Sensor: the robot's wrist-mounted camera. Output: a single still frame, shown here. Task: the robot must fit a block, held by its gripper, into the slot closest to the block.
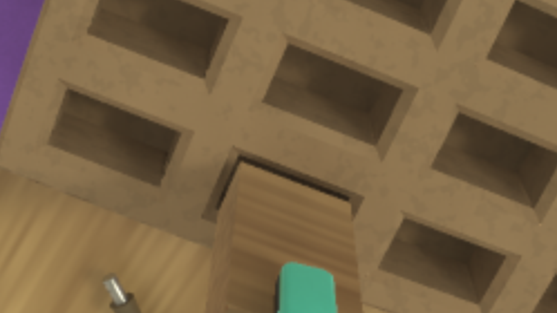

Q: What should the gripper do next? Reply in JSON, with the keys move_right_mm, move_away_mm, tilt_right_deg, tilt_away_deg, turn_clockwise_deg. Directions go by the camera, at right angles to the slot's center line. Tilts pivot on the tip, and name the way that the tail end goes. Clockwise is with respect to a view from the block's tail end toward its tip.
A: {"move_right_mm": -0.3, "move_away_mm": 0.2, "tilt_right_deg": 0, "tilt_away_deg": 0, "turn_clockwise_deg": 0}
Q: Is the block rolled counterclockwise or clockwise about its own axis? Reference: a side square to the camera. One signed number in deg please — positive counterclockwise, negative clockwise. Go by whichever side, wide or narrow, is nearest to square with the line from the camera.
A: -22
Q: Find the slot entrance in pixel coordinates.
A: [282, 207]
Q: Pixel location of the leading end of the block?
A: [284, 207]
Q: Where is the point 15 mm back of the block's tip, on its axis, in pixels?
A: [283, 245]
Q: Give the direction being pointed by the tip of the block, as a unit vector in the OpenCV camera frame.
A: [0.00, -0.38, 0.93]
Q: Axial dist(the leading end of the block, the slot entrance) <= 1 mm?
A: yes
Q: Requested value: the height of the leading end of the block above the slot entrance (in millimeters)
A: 0.2
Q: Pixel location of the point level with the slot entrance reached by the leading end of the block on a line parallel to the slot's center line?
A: [284, 206]
